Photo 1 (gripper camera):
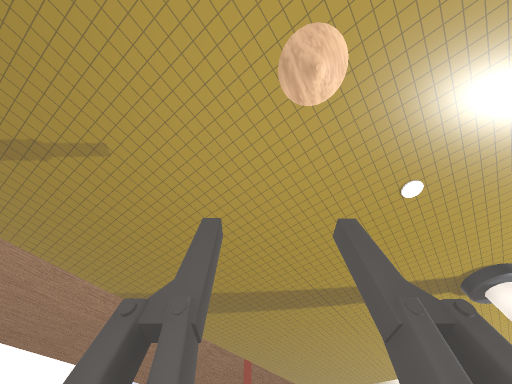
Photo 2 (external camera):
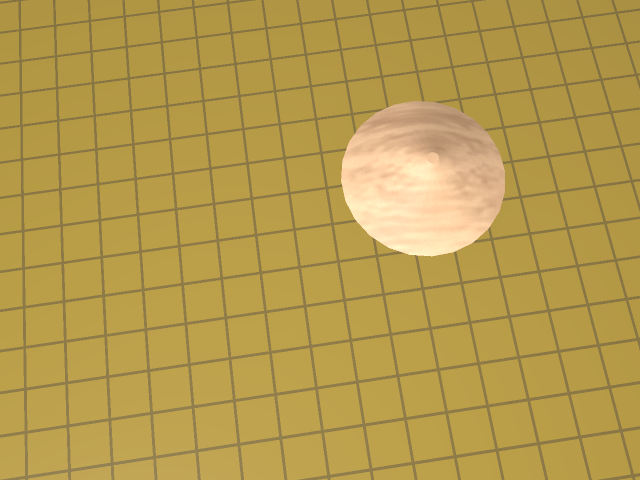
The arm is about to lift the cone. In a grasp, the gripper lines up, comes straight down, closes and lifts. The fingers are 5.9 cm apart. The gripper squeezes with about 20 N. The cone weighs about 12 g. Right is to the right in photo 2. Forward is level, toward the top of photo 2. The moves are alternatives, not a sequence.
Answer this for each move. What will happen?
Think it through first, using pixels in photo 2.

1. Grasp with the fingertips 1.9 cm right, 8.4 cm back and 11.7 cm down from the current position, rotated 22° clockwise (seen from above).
Open fingertips: [288, 253] and [416, 152]
Their height above the table: 1.2 cm
Way in: a finger hits the cone at [431, 158].
Answer: A finger hits the cone on the way in.

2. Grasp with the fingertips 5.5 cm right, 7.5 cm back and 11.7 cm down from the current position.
Open fingertips: [416, 247] and [487, 109]
Their height above the table: 1.2 cm
Way in: clear.
The fingers overlap it by 0.5 cm from their tips.
They meet a corner or a slope.
That's too steep for friction to hold.
Answer: It slips out of the fingers as they lift.
